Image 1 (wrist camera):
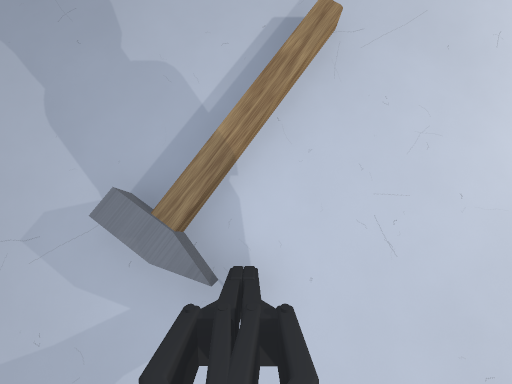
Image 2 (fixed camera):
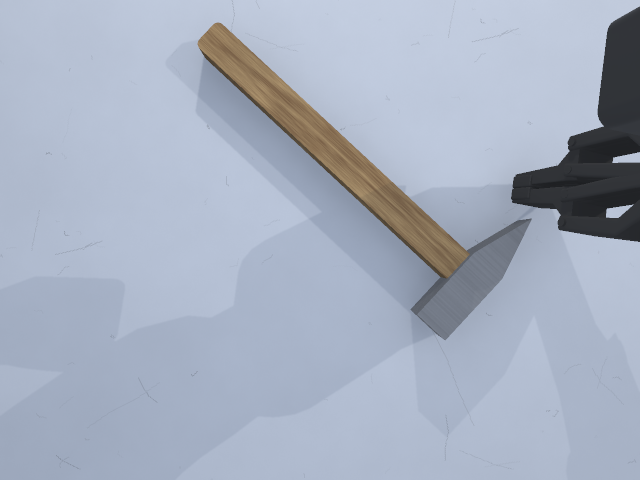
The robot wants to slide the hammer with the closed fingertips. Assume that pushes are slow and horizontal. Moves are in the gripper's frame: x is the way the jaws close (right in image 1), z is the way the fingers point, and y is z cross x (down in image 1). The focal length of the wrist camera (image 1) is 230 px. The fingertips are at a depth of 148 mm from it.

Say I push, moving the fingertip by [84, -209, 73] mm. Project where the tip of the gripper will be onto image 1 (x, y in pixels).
[348, 0]

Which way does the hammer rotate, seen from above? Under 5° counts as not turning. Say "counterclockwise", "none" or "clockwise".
none

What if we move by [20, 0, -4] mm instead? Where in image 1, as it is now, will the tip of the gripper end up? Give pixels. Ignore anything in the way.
[275, 288]
